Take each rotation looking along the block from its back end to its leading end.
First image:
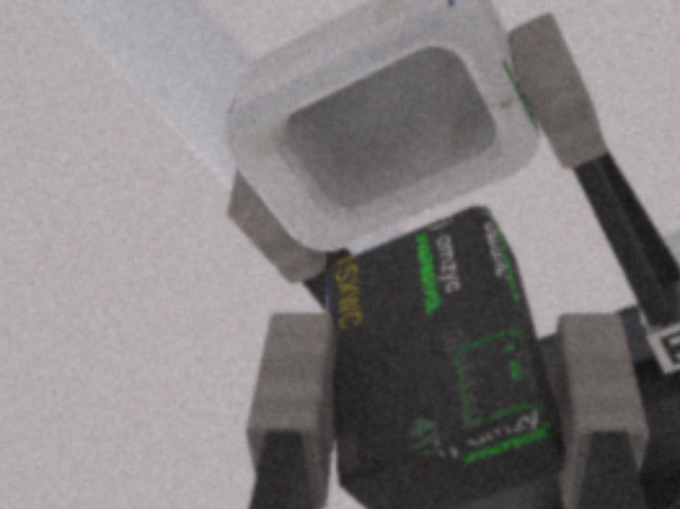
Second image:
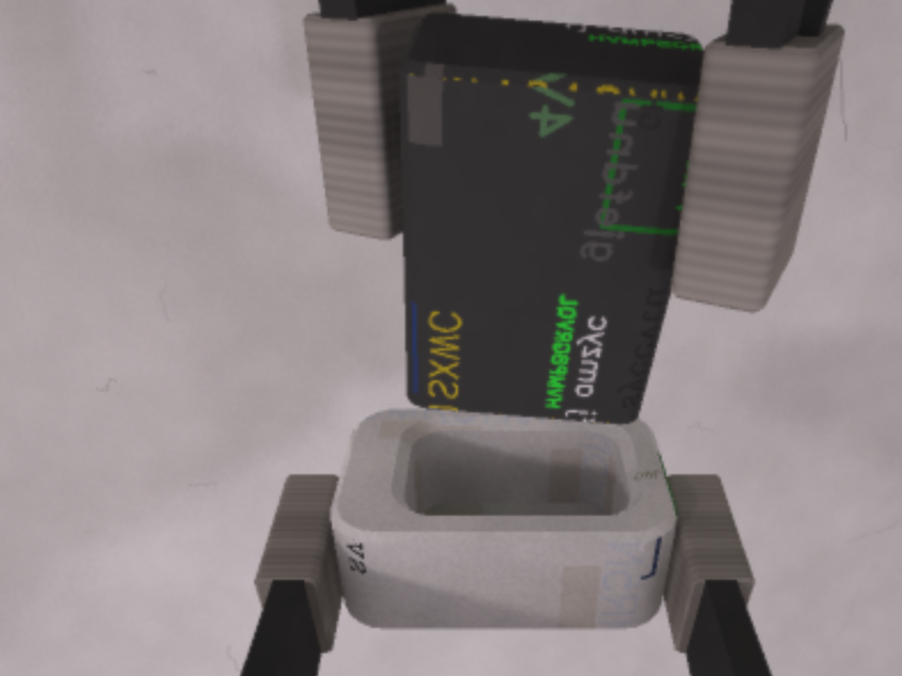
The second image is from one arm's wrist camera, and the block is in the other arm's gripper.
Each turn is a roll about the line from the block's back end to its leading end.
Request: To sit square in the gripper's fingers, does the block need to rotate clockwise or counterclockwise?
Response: clockwise
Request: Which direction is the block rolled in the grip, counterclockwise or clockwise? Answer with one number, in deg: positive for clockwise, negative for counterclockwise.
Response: -24
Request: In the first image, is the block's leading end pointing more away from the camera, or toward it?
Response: away
